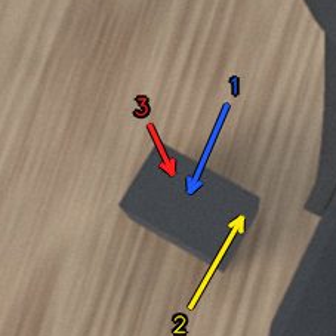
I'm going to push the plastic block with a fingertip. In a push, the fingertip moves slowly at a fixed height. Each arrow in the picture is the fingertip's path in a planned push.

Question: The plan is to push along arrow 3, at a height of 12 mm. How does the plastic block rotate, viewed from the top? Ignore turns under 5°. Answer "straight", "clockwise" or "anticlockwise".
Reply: straight
